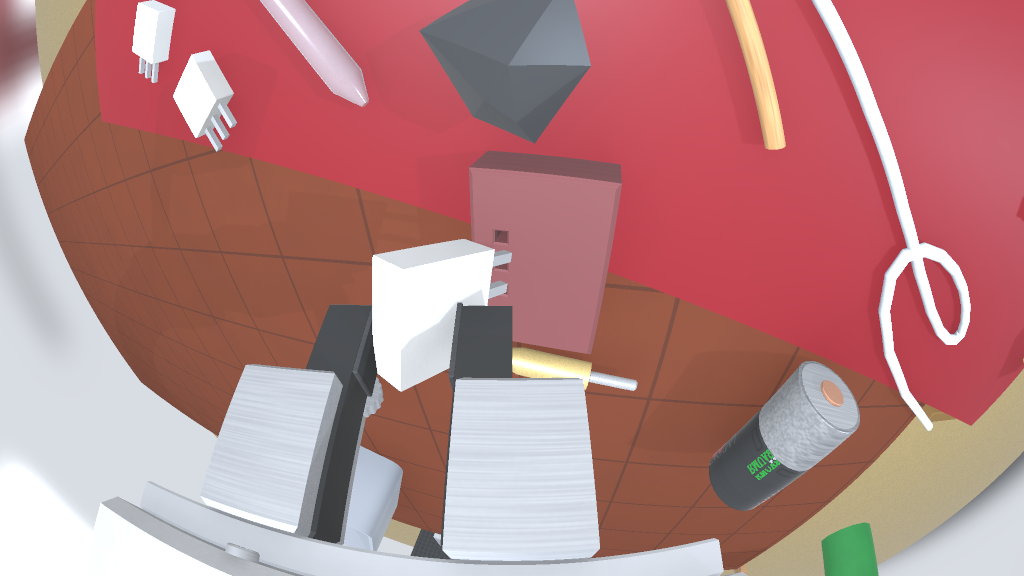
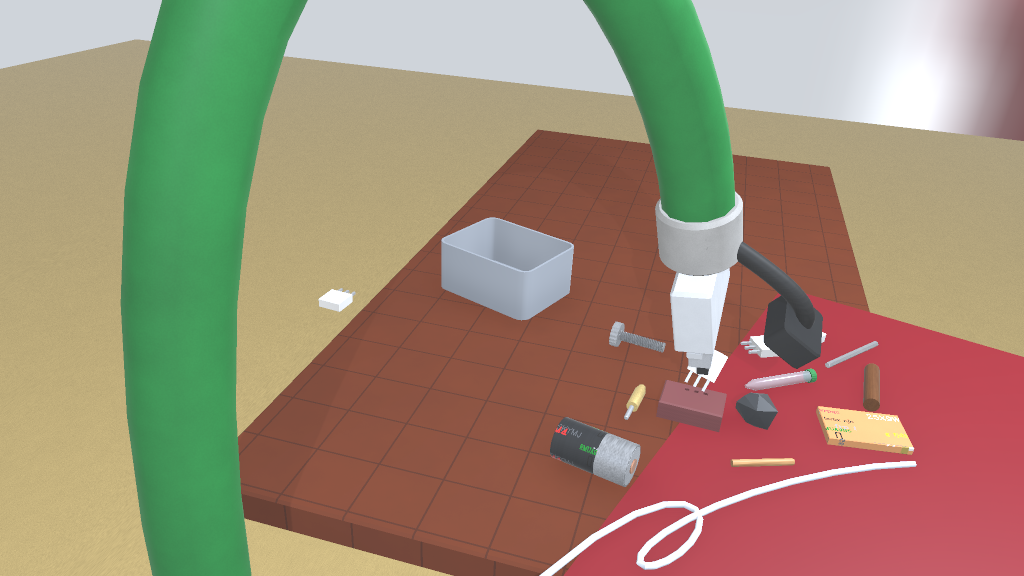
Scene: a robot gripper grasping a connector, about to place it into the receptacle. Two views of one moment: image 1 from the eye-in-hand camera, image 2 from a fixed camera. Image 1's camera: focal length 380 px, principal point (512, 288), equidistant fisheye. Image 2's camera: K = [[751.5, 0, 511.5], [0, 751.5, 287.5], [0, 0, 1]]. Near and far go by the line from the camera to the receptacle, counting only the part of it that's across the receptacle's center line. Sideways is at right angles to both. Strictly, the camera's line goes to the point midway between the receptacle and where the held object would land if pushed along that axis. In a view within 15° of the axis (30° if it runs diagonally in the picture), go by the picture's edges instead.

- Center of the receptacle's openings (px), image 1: (500, 264)
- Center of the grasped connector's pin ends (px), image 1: (503, 286)
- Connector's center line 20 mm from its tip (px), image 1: (445, 306)
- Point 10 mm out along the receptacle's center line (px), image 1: (489, 286)
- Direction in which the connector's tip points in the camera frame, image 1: [0.59, -0.21, 0.78]
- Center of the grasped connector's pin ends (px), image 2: (694, 386)
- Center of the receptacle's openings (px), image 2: (696, 391)
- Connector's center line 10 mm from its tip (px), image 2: (699, 376)
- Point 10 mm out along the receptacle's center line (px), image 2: (698, 381)
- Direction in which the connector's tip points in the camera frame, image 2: [-0.44, 0.88, 0.15]
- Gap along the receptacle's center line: 6 mm
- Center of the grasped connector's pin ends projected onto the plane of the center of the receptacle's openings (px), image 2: (693, 391)
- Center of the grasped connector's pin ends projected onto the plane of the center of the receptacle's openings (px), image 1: (508, 273)

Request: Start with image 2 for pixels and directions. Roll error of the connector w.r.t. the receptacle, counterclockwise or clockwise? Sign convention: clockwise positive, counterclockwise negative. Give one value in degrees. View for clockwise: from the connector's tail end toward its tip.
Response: 0

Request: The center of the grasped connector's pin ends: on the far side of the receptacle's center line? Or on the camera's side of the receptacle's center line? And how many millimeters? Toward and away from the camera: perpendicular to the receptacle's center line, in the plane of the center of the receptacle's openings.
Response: 2 mm to the camera's side

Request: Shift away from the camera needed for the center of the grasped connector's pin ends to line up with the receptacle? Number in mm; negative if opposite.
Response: 2

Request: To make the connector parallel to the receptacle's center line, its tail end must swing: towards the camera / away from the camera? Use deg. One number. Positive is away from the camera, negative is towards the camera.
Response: -24

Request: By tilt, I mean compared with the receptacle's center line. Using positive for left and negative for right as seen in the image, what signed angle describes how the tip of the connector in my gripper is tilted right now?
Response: 17°

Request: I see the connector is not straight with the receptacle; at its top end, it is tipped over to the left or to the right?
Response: It is tipped to the right.
